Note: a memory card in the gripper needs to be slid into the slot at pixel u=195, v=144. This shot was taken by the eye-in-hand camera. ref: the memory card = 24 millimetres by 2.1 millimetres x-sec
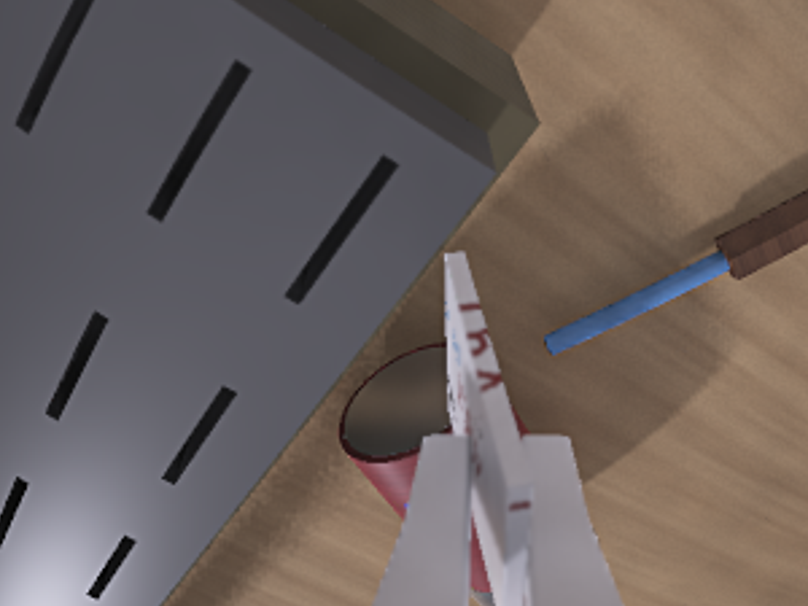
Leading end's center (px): x=455, y=335
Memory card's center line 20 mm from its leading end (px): x=488, y=466
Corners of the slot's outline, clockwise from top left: x=235, y=58, x=252, y=70, x=161, y=223, x=146, y=213
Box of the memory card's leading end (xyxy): [444, 250, 464, 406]
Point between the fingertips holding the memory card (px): x=496, y=456
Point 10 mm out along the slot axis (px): x=172, y=177
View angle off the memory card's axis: 42°
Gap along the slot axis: 12.1 mm
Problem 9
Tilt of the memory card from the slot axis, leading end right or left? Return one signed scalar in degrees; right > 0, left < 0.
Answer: -8
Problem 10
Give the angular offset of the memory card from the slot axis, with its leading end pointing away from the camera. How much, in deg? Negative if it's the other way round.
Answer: -5
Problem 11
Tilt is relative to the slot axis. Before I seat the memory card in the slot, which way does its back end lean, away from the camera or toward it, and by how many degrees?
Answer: Away from the camera, by 5 degrees.
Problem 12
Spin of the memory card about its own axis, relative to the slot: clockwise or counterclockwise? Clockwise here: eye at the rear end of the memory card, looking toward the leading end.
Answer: Counterclockwise
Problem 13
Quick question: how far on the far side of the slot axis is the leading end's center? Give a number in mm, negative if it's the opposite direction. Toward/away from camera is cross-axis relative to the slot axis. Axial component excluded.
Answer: 10.0
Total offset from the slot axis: 36.6 mm
